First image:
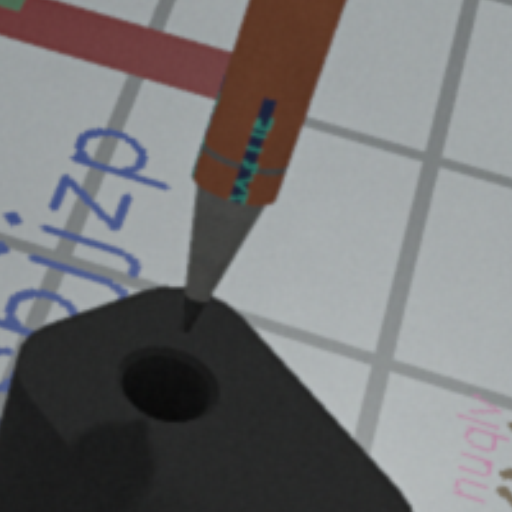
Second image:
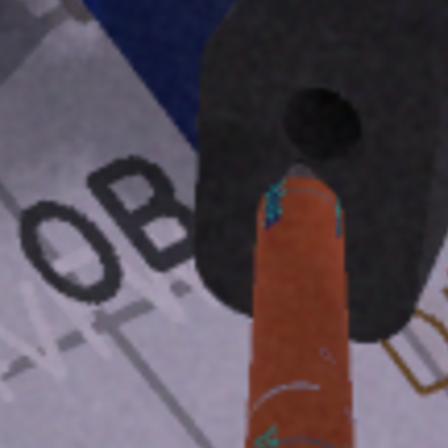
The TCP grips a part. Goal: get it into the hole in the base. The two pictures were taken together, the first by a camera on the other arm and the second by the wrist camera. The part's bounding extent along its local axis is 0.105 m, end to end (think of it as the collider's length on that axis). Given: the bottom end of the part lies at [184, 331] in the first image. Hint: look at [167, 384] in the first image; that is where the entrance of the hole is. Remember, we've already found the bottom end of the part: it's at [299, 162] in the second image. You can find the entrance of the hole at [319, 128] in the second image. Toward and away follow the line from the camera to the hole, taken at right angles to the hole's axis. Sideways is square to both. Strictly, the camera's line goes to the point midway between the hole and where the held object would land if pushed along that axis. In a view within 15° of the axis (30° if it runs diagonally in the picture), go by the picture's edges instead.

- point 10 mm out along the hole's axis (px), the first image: [187, 327]
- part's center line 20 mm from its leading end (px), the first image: [237, 176]
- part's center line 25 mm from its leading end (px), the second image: [299, 237]
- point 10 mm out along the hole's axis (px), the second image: [296, 168]
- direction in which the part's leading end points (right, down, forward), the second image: [0.00, -0.43, 0.90]
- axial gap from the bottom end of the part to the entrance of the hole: 0.009 m
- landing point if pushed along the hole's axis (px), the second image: [320, 126]
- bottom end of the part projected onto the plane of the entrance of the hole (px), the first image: [167, 382]

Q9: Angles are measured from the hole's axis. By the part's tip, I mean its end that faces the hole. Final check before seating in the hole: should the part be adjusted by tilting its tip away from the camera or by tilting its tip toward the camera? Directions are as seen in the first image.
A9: It should be adjusted by tilting its tip 21° away from the camera.

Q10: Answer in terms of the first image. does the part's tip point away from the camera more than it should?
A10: no
